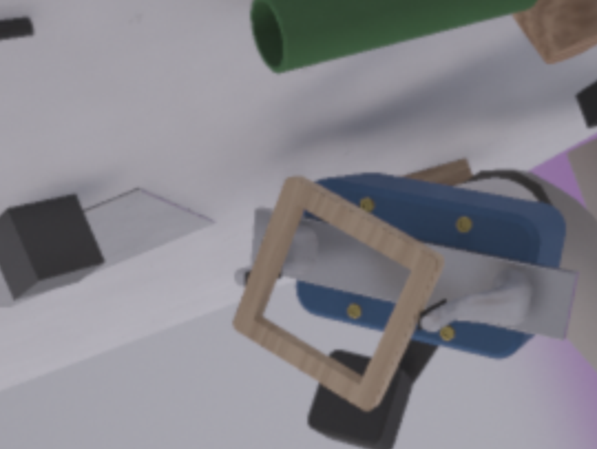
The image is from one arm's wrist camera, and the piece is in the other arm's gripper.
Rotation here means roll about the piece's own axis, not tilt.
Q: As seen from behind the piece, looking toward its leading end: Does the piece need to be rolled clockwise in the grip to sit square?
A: Yes
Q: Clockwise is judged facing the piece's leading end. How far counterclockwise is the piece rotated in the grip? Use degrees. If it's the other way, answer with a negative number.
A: -17
